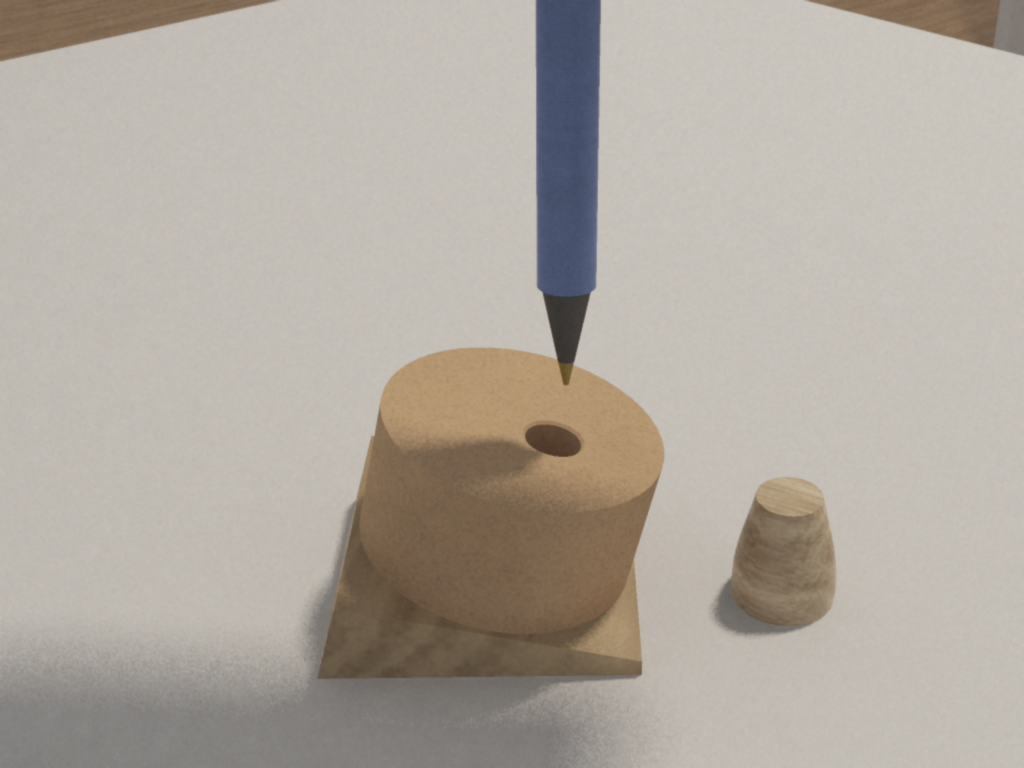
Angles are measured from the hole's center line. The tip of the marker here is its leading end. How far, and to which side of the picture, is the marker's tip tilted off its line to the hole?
13° to the right
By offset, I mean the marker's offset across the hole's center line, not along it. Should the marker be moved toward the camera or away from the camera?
away from the camera
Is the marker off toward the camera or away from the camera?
toward the camera
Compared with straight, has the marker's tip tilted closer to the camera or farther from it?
Closer to the camera.
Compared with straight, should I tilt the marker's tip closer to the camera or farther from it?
Farther from the camera.
